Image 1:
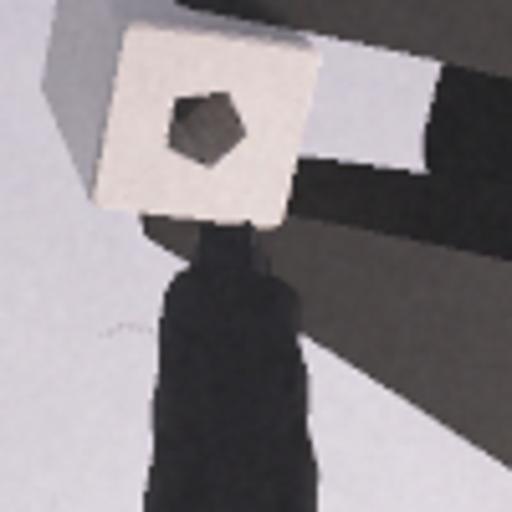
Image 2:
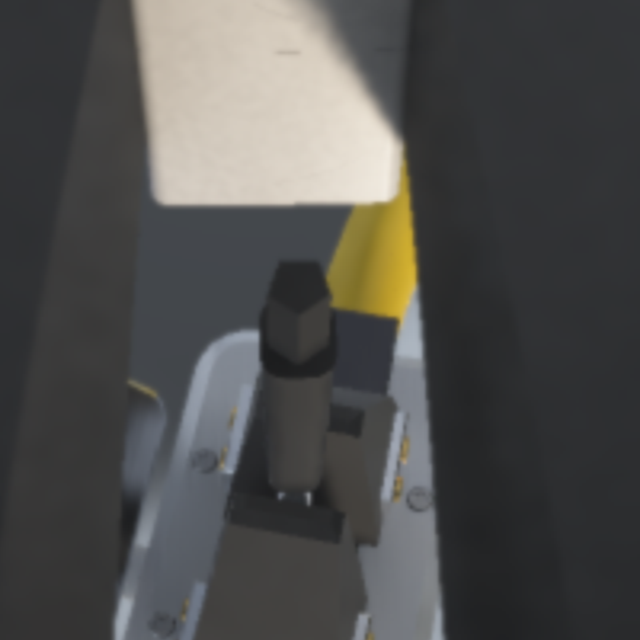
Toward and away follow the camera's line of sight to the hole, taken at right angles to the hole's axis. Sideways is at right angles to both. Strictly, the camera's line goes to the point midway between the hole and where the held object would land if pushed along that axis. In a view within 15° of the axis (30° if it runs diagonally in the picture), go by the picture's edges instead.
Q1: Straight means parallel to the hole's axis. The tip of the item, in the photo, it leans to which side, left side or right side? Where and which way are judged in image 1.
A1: right
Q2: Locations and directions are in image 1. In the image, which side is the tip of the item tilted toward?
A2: Right
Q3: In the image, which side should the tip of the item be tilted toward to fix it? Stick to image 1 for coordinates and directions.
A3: Left
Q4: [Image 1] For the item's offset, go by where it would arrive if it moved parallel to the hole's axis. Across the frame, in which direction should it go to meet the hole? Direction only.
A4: right
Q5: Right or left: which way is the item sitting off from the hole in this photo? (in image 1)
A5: left
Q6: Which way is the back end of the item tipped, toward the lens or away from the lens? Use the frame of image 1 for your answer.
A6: Toward the lens
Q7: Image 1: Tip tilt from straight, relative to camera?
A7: 8° away from the camera.
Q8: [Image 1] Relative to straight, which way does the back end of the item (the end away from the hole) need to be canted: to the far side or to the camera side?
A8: Far side
